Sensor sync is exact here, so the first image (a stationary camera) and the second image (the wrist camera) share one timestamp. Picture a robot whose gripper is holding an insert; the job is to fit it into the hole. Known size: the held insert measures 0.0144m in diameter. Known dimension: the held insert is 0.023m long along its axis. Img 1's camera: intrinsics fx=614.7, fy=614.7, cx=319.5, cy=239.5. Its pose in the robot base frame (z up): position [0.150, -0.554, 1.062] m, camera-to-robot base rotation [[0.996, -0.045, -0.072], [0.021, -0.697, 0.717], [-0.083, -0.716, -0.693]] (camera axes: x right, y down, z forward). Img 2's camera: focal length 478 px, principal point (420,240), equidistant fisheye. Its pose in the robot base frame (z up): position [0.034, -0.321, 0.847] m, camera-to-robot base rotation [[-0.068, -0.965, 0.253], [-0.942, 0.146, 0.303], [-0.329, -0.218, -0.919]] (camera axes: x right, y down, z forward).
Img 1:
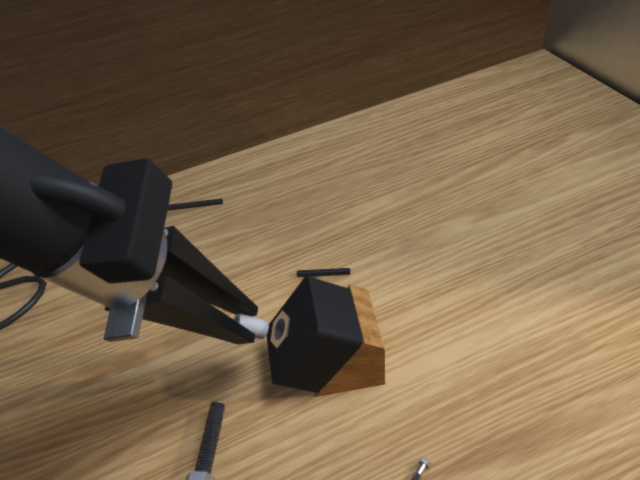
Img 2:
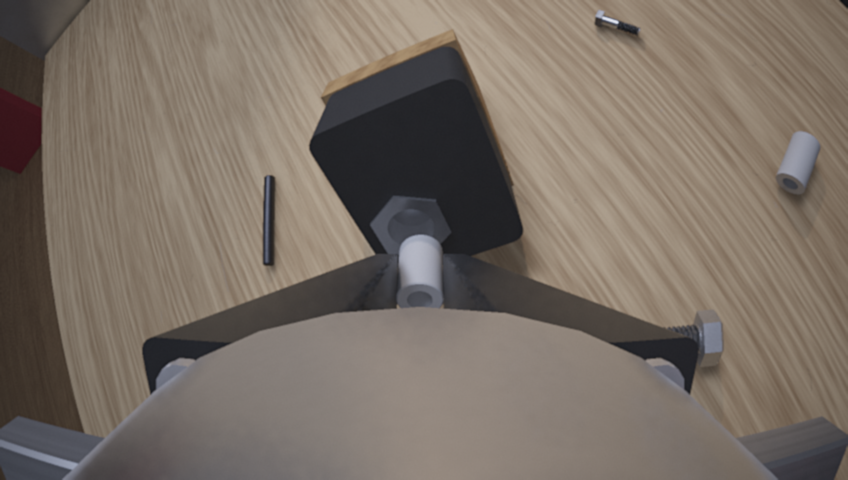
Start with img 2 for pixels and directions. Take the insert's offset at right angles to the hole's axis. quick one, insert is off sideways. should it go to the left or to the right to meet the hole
to the left

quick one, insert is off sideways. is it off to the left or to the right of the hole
to the right

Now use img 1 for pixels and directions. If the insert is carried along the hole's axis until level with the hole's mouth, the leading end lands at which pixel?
(279,333)

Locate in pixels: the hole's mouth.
(279,329)

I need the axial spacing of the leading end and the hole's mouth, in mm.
13.1 mm

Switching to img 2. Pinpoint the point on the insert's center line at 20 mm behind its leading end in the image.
(420,293)

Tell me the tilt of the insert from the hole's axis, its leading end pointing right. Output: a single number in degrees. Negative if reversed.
1

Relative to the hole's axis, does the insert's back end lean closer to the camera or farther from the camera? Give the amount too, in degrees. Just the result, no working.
closer, 1°

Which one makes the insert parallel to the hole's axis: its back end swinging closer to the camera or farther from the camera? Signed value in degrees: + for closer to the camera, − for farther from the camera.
-1

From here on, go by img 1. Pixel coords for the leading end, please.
(263,330)

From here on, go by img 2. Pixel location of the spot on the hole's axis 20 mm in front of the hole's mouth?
(409,265)

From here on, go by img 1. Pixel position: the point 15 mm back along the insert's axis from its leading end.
(245,325)

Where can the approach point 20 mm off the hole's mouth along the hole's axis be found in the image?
(255,323)

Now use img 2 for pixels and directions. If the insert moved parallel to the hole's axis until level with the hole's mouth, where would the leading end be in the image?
(421,228)

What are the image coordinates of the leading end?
(420,252)

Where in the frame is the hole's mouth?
(411,228)

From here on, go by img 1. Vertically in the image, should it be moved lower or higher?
Higher

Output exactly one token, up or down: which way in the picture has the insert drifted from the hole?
down

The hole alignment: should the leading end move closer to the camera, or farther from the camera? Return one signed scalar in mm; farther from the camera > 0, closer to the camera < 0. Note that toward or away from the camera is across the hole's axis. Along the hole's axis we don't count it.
1.3
